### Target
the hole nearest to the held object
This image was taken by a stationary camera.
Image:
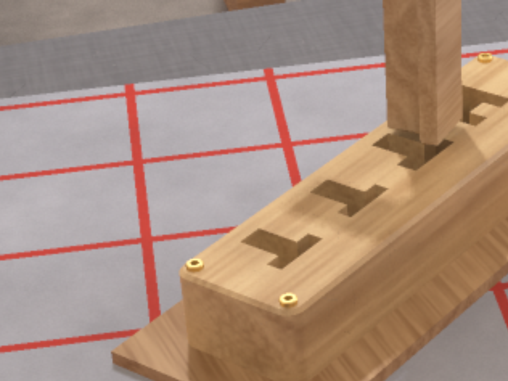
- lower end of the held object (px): (421, 129)
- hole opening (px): (407, 147)
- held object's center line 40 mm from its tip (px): (418, 23)
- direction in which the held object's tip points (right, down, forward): [0.04, 0.81, 0.58]
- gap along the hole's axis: 1.8 mm
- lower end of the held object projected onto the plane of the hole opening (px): (421, 134)
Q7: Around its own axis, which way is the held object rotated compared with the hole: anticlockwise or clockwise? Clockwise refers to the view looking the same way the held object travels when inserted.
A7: anticlockwise
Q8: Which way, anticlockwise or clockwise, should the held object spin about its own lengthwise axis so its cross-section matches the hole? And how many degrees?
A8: clockwise, 11°
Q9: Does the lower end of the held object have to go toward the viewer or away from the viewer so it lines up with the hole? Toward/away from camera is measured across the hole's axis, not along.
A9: toward
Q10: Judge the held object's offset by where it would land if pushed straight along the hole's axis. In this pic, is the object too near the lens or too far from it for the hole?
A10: Too far
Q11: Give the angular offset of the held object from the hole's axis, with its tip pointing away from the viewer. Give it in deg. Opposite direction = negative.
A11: -1
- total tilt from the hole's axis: 1°
